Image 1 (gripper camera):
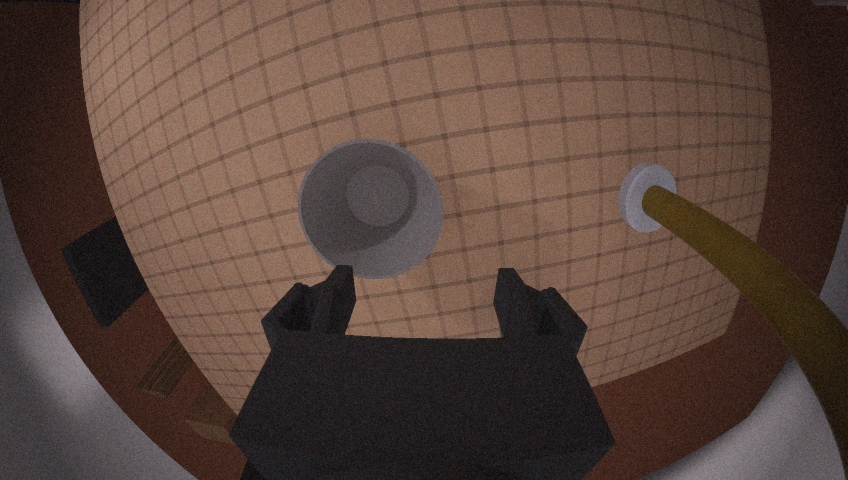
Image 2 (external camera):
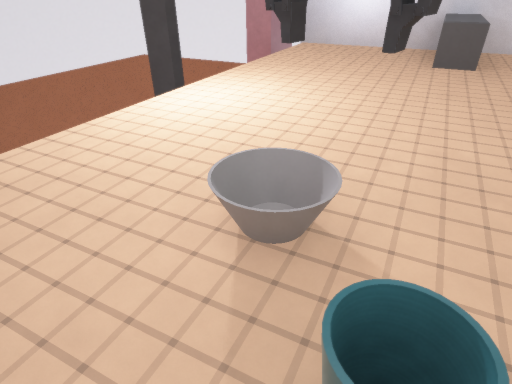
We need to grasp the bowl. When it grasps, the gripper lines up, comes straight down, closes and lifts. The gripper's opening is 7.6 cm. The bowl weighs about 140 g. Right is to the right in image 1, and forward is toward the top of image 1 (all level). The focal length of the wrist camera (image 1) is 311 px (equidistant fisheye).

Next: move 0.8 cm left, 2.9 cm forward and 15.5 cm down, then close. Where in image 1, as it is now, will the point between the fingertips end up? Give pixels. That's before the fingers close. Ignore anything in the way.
[417, 170]

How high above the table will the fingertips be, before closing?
3.5 cm

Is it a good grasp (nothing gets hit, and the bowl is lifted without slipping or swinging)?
No.
